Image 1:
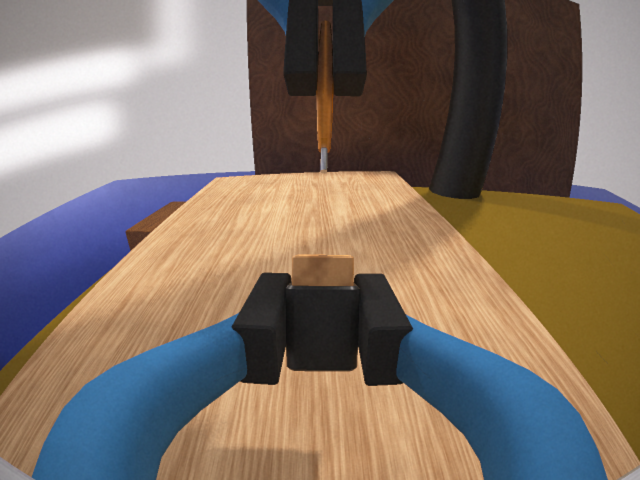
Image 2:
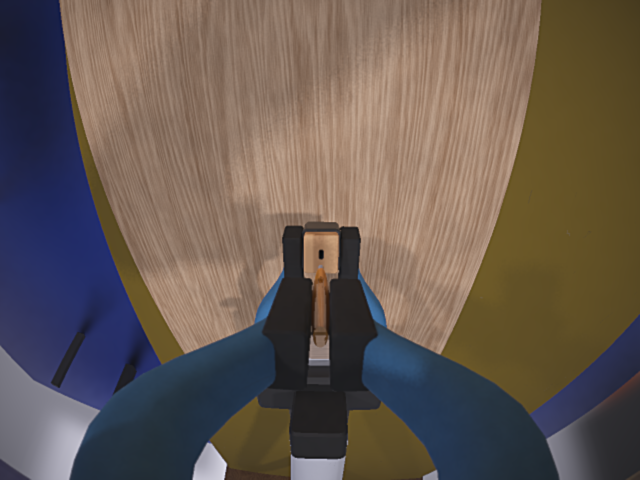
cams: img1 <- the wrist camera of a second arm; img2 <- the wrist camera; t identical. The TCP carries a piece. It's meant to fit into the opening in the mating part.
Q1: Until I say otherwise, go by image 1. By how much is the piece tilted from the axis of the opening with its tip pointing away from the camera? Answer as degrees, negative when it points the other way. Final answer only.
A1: -1
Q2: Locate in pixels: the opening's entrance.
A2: (322, 255)
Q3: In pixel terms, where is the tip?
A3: (323, 171)
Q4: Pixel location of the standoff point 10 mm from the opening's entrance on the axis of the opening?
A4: (323, 218)
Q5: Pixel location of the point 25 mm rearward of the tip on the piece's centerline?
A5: (325, 93)
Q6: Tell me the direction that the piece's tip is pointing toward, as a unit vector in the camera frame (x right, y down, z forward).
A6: [-0.02, 1.00, -0.05]
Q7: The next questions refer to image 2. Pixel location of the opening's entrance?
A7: (321, 254)
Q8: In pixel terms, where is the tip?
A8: (320, 270)
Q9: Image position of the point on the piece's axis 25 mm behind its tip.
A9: (320, 293)
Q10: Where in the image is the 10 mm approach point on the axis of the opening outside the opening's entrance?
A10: (320, 260)
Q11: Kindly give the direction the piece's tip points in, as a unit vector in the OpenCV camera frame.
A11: [0.00, -0.19, 0.98]
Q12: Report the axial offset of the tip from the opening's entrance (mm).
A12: 23
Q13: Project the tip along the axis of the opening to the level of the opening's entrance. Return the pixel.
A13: (321, 254)
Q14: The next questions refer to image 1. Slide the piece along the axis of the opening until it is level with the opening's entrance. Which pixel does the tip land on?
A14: (323, 255)
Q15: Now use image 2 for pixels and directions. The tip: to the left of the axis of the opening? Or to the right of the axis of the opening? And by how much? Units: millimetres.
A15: 0 mm
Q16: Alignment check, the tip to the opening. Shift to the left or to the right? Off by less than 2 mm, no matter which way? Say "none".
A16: none
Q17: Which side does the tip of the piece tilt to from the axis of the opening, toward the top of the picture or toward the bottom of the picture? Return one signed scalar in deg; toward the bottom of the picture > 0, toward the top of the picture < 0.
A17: 1
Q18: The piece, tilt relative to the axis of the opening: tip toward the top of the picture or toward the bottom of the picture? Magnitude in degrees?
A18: 1° down
